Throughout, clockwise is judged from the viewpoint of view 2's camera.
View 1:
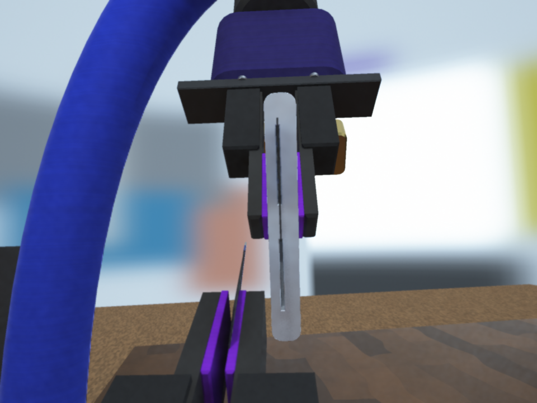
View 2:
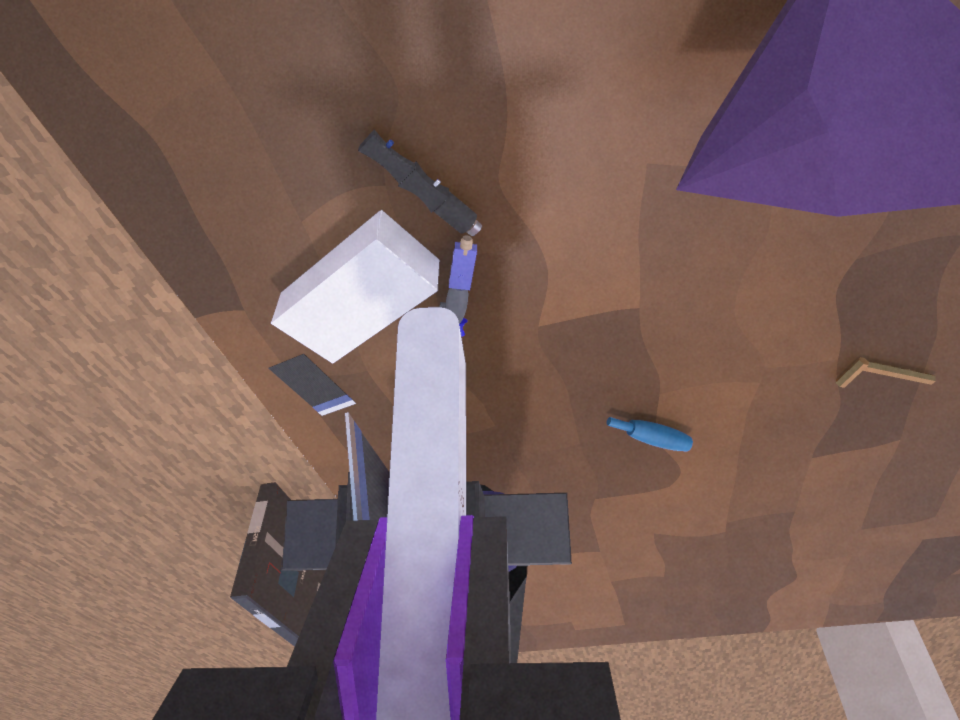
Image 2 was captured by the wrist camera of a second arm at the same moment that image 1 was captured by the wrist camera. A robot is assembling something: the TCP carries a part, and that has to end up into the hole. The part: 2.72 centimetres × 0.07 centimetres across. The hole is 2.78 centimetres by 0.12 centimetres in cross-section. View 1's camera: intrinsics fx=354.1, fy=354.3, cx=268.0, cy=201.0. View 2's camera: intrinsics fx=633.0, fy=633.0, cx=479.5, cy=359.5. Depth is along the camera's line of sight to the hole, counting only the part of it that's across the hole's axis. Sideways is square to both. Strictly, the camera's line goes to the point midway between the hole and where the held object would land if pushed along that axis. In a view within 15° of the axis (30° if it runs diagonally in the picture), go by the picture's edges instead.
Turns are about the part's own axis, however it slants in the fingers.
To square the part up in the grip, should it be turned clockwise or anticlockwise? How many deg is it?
9 deg clockwise
